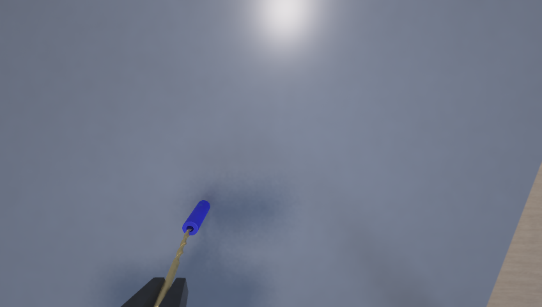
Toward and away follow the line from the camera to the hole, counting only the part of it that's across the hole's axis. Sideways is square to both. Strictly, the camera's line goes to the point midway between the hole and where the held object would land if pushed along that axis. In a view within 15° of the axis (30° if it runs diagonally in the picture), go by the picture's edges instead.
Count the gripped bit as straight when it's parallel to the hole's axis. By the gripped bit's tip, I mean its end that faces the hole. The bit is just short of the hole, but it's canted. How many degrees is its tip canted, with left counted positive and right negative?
+5°

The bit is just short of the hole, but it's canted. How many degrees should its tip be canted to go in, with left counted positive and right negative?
-5°

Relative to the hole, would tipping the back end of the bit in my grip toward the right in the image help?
No

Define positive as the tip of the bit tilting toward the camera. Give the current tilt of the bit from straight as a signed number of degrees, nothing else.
-9

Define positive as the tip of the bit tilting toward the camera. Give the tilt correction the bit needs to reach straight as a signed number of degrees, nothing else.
9

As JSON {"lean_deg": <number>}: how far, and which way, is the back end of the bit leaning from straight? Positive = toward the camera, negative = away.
{"lean_deg": 9}
